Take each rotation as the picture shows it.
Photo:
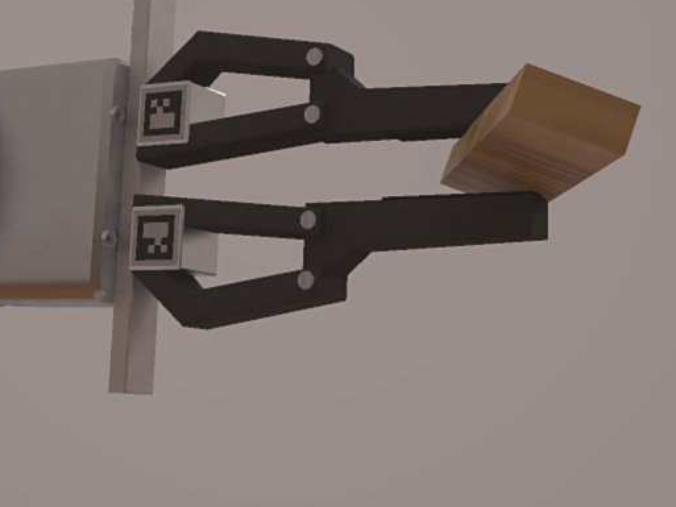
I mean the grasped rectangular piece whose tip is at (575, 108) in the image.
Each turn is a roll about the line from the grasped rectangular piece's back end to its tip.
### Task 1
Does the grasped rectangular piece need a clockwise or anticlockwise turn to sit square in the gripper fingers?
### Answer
Anticlockwise
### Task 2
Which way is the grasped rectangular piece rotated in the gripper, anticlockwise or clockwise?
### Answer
Clockwise
